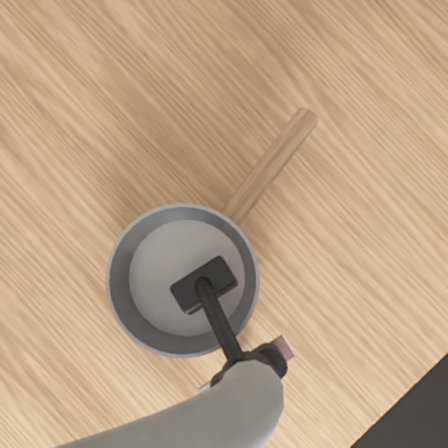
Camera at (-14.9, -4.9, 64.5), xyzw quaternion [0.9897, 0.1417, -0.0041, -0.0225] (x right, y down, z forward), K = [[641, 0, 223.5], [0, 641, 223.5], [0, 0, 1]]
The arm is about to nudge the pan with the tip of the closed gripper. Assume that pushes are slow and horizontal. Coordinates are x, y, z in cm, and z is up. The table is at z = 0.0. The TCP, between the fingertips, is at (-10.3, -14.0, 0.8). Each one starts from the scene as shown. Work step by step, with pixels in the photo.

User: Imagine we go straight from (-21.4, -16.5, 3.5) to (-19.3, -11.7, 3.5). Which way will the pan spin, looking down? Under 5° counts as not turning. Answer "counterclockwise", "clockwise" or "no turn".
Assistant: Center of mass: (190, 272)
Path: (124, 352) to (160, 309)
The line of the push goes through the center of mass.
That leaves almost no lever to turn it.
Answer: no turn

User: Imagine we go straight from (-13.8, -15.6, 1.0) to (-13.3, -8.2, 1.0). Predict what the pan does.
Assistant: Center of mass: (190, 272)
Path: (205, 361) to (231, 290)
Looking along the push, its line passes 4.3 cm right of the center of mass.
Pushing on the right turns it counterclockwise.
Answer: It slides, and turns counterclockwise by about 30° (seen from above).

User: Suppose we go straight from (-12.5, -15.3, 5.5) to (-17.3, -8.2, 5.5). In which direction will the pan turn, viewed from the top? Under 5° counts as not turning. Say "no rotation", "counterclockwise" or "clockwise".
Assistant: Center of mass: (190, 272)
Path: (218, 370) to (189, 281)
Looking along the push, its line passes 0.1 cm left of the center of mass.
That leaves almost no lever to turn it.
Answer: no rotation

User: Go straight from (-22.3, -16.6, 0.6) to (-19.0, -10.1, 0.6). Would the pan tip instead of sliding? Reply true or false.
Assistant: Center of mass: (190, 272)
Path: (119, 346) to (170, 292)
The push is 0.6 cm up, and the edge of the base is 5.3 cm past the center of mass.
Tipping takes table friction over about 8.8, and most tables have less.
Answer: false
